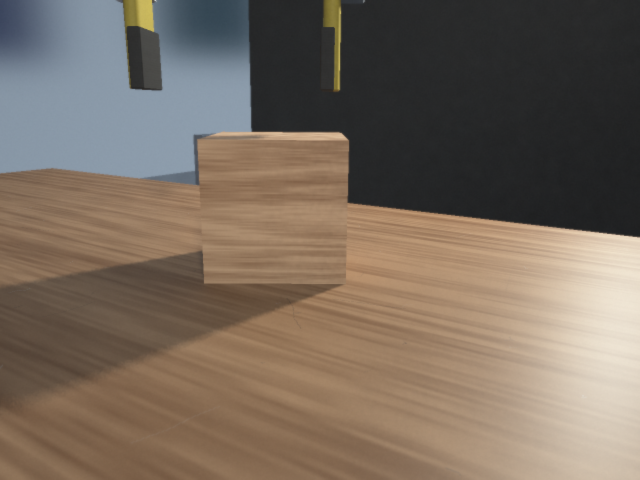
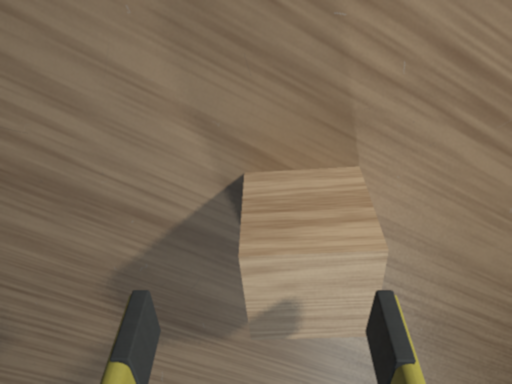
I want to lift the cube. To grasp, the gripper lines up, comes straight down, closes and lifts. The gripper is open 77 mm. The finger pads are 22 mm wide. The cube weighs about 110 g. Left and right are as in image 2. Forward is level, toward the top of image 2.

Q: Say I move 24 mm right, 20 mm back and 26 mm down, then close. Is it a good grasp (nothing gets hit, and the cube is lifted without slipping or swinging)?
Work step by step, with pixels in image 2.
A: Open fingertips: (228, 289) and (403, 289)
Their height above the table: 50 mm
Way in: clear.
The fingers overlap it by 7 mm from their tips.
Width at the pads: 57 mm
Once gripped, the pads press on it head-on.
Weight: about 110 g
Center of mass: (306, 251), 1 mm horizontally from the middle of where it's gripped
The pads can hold that.
Answer: Yes
